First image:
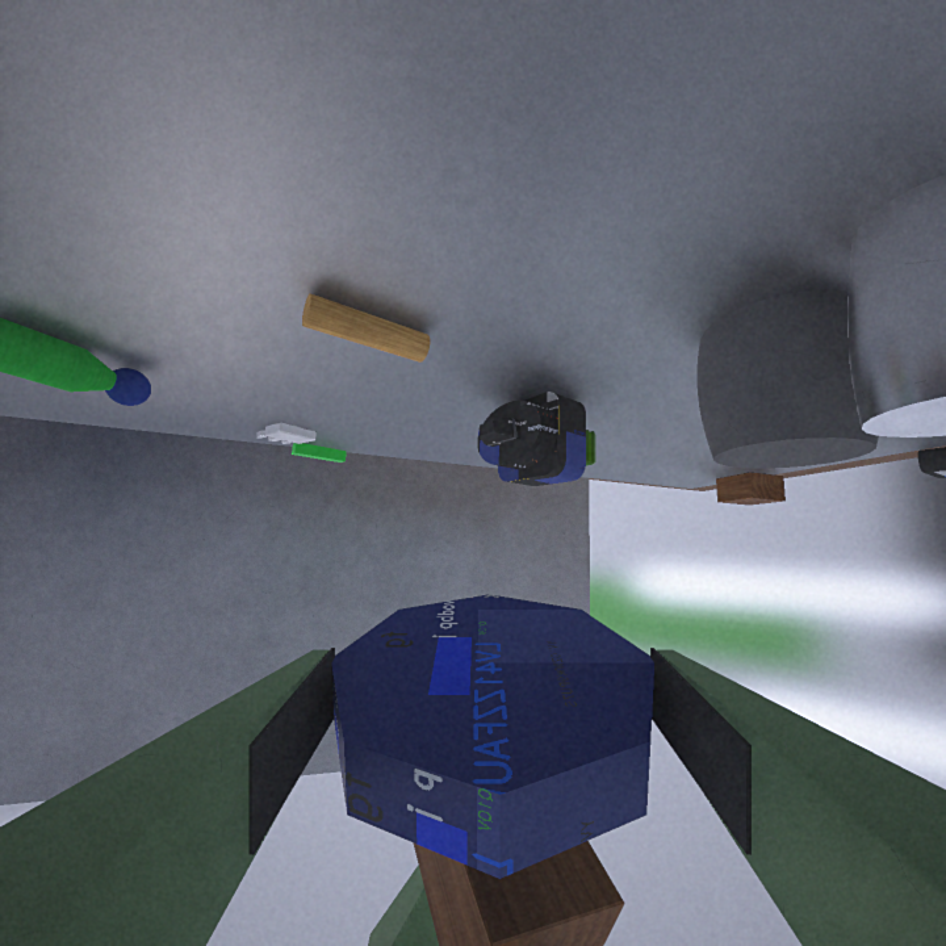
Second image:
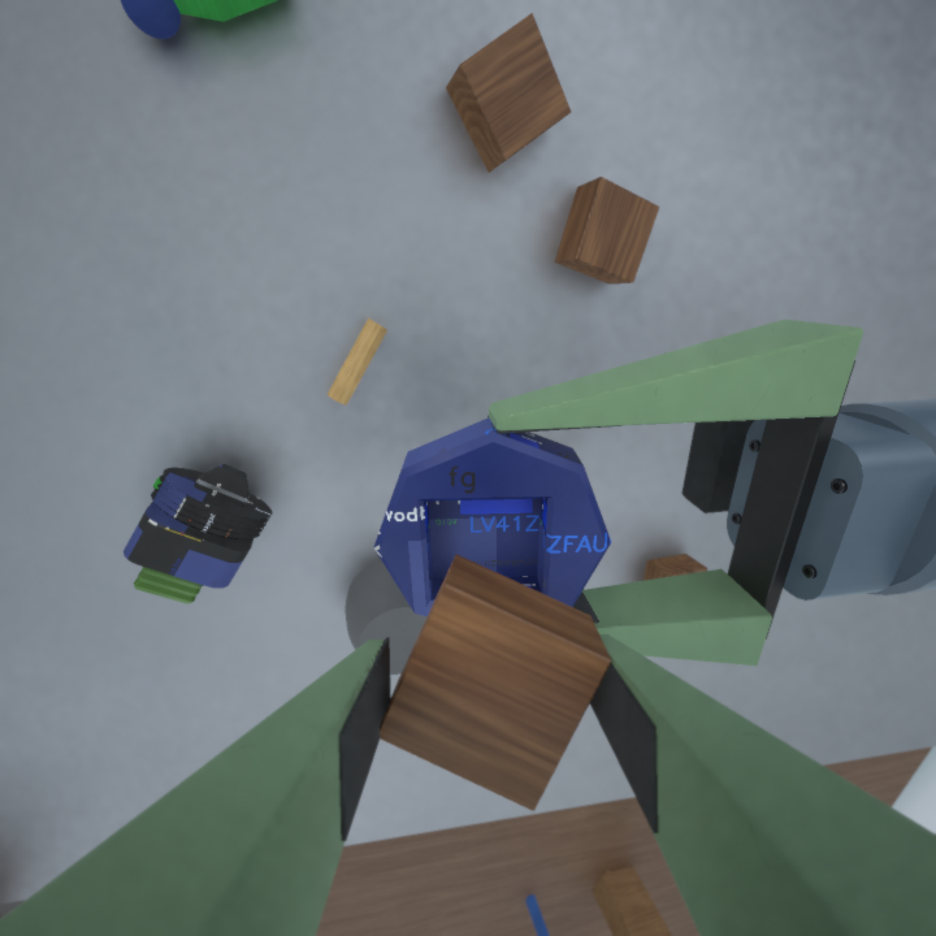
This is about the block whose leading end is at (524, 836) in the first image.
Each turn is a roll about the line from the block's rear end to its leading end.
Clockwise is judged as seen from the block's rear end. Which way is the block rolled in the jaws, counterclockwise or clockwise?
Clockwise
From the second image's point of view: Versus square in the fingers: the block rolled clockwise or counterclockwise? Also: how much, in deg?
Clockwise, 25 degrees
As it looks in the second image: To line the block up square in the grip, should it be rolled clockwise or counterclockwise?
Counterclockwise
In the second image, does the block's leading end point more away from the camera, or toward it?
Away
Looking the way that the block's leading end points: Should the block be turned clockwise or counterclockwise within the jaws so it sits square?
Counterclockwise
